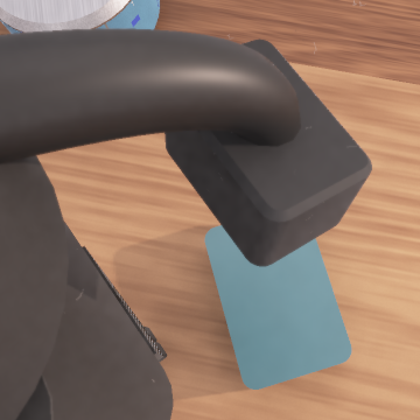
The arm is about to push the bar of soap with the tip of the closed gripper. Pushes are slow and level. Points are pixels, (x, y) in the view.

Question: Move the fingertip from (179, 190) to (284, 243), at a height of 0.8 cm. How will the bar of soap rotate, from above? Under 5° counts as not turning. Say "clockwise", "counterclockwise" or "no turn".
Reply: clockwise
